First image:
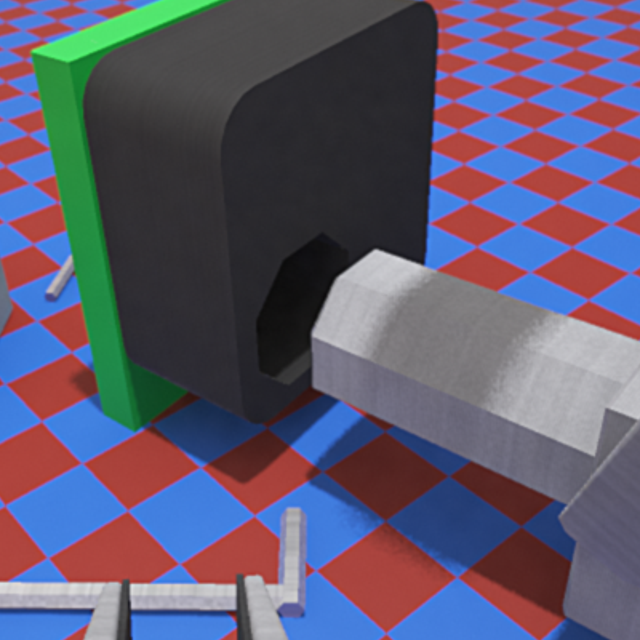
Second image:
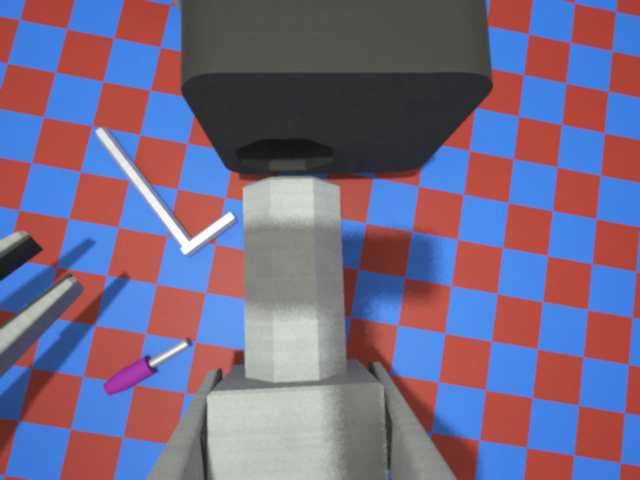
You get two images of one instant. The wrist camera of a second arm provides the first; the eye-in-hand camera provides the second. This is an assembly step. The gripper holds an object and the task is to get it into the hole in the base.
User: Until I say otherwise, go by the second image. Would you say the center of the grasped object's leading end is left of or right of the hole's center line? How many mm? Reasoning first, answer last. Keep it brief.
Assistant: Tip at x=291, y=188, hole at x=286, y=156
Gap along the axis ≈ 12.3 mm
Pushed straight in, it lands at x=290, y=156
Its miss has a component of 4.8 px right
Scale that way ≈ 2.7 px/mm
Offset = 4.8 / 2.7 = 1.8 mm
Answer: right, 1.8 mm
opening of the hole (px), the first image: x=305, y=310
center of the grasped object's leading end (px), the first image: x=352, y=324
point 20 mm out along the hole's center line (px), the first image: x=376, y=339
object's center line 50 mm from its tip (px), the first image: x=556, y=407
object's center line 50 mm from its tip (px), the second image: x=295, y=325
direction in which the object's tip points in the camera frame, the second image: [-0.04, -0.99, 0.11]
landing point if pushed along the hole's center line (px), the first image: x=309, y=306
